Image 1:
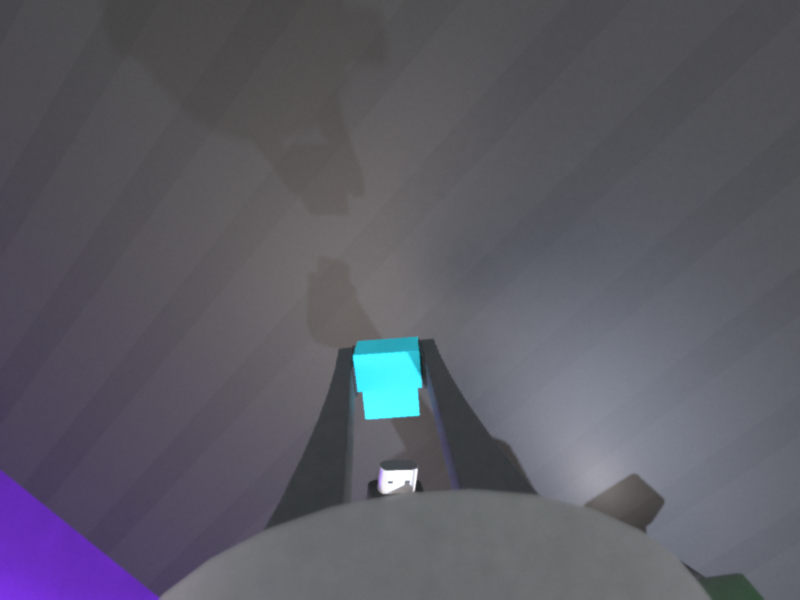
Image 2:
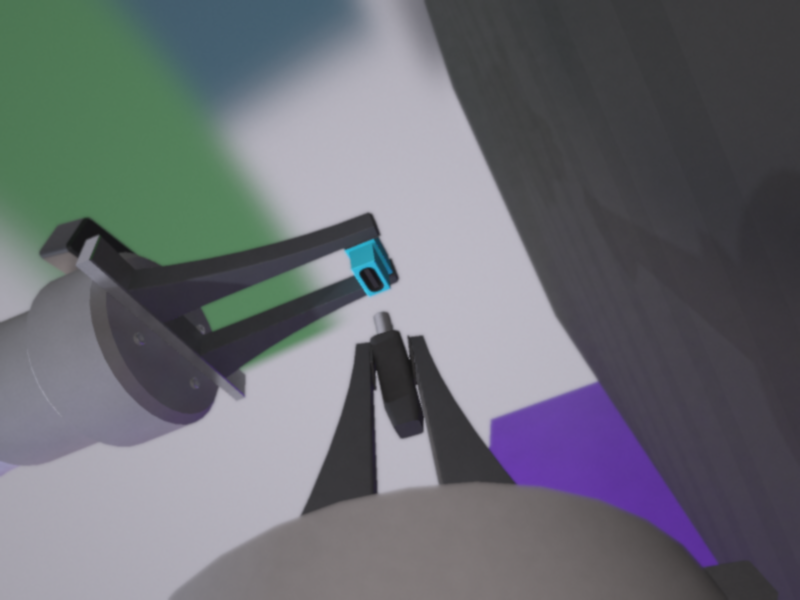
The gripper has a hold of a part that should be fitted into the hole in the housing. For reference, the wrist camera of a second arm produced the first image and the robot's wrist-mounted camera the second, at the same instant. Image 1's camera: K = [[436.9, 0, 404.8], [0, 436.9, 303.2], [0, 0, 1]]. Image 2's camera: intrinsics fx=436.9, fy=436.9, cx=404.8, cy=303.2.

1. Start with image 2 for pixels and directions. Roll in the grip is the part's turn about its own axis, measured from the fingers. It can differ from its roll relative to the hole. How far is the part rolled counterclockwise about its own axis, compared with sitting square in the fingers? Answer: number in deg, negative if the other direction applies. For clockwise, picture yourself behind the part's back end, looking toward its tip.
7
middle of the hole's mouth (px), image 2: (371, 280)
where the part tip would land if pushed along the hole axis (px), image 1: (393, 407)
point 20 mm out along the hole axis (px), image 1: (397, 460)
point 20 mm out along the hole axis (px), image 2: (377, 316)
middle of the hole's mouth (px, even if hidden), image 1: (392, 410)
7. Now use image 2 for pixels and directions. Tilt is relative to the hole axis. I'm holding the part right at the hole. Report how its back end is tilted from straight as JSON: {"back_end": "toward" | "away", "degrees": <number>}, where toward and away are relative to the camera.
{"back_end": "away", "degrees": 10}
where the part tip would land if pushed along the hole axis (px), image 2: (376, 278)
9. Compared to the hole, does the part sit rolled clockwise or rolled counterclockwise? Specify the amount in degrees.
clockwise, 9°
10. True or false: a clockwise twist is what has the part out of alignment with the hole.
True
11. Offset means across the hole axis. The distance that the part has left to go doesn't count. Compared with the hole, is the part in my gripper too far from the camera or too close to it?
It's too close to the camera.
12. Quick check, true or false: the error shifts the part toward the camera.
True
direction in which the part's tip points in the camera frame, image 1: [0.10, -0.96, -0.27]
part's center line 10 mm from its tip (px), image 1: (396, 487)
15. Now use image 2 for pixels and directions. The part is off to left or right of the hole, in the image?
Right
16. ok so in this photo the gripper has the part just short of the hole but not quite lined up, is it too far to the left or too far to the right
too far to the right
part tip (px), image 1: (398, 465)
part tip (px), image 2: (383, 321)
